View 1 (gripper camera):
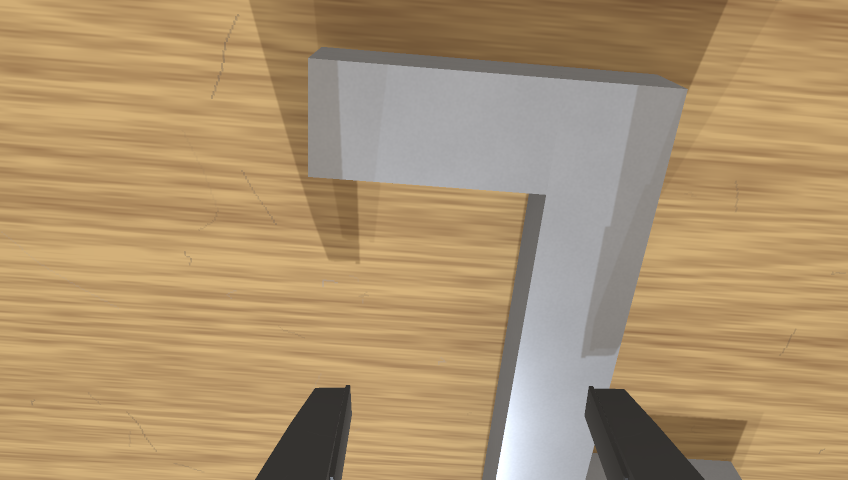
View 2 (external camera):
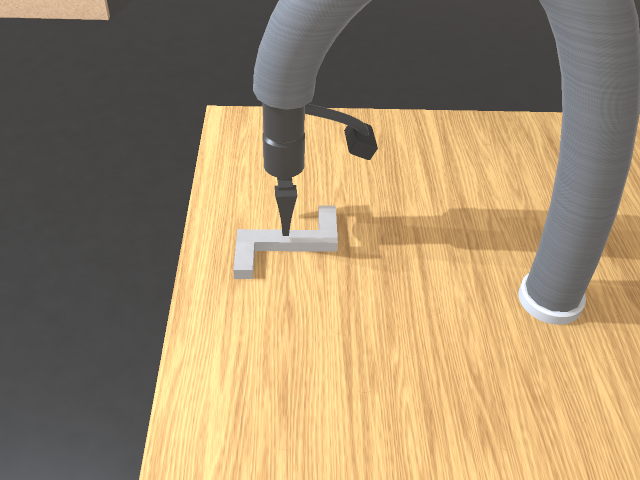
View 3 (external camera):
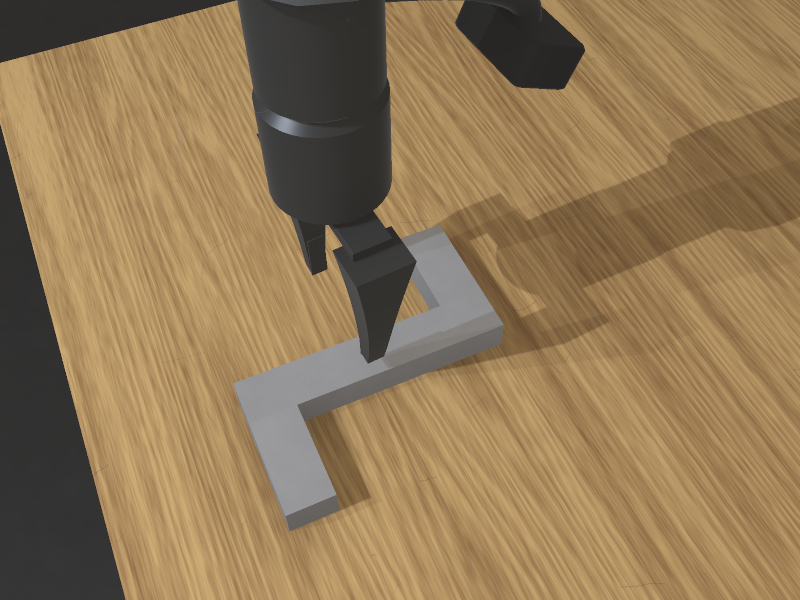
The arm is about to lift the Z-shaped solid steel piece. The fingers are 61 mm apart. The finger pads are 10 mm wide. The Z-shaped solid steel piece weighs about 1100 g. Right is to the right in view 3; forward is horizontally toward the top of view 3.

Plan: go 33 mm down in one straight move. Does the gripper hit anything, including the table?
Yes
